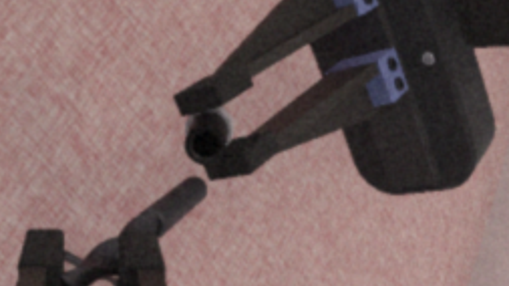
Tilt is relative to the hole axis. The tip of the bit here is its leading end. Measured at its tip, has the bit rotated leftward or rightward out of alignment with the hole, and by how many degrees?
Rightward, 14°
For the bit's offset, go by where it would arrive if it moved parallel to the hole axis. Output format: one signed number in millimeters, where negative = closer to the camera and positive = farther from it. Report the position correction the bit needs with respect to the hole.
-7.6
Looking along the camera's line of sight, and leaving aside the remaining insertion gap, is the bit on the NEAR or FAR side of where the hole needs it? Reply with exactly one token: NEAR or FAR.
FAR
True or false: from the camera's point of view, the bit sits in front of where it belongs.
False
